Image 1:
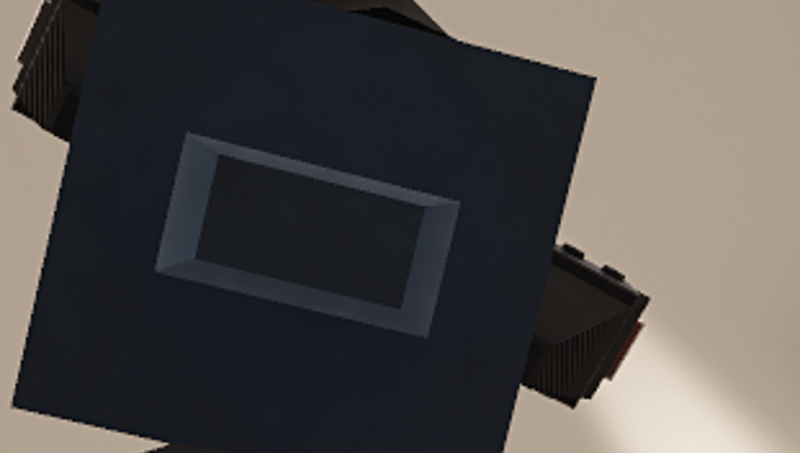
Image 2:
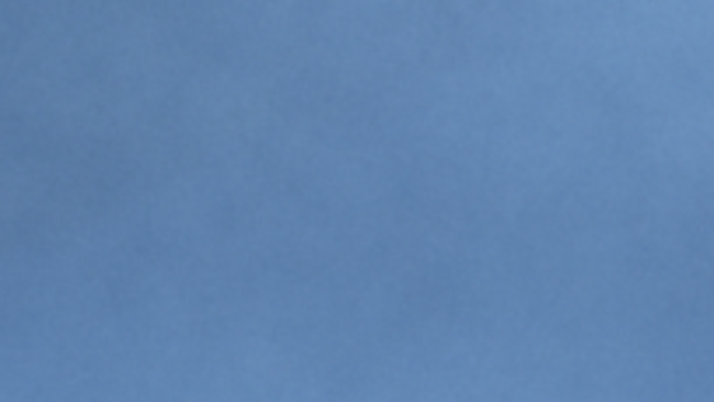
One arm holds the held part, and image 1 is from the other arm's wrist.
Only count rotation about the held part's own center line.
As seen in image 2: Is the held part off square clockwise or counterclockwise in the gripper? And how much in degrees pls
Clockwise, 14°
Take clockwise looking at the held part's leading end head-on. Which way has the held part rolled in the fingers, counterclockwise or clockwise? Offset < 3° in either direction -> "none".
Counterclockwise
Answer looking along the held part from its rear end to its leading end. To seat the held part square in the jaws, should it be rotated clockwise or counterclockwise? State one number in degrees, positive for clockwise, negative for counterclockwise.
-14
